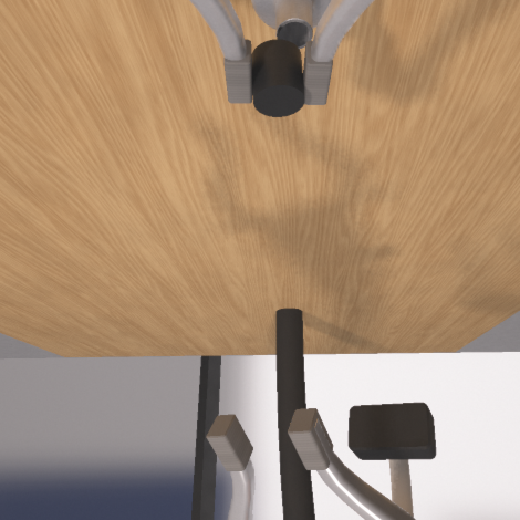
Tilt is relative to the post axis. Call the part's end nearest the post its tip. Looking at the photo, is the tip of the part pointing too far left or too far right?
It's pointing too far left.

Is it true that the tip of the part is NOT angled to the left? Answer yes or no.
no

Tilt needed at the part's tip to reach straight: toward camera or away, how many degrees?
Away, 6°

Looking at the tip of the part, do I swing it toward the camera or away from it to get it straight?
Away

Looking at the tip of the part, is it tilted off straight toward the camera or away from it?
Toward

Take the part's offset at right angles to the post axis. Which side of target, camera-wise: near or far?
Far.

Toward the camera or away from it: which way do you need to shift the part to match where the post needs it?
Toward

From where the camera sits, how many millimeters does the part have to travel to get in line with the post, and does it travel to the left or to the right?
6.7 mm, to the right

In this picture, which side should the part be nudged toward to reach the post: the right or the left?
It should be nudged toward the right.

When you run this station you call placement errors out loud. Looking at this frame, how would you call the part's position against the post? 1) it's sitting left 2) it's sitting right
1
